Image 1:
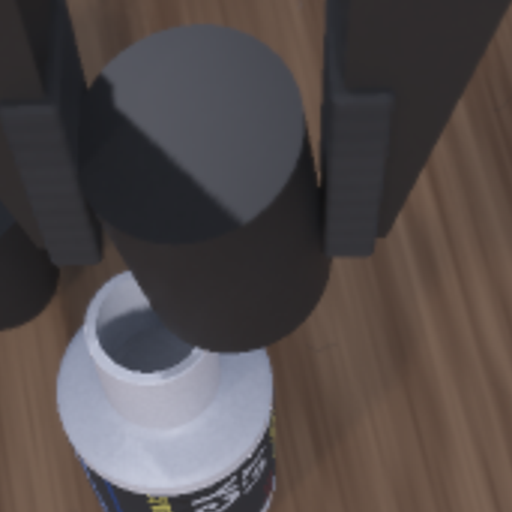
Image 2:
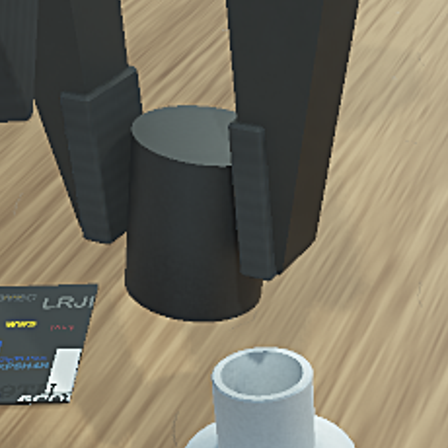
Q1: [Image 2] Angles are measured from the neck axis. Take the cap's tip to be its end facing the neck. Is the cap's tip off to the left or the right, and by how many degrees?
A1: The left, 9°
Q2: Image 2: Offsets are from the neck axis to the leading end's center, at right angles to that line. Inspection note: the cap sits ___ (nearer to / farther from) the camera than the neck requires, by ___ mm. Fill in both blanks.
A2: Farther from, 6.2 mm
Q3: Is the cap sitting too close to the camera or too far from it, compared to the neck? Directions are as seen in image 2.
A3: Too far
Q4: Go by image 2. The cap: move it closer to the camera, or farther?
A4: Closer
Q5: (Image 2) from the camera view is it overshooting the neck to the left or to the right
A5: to the left
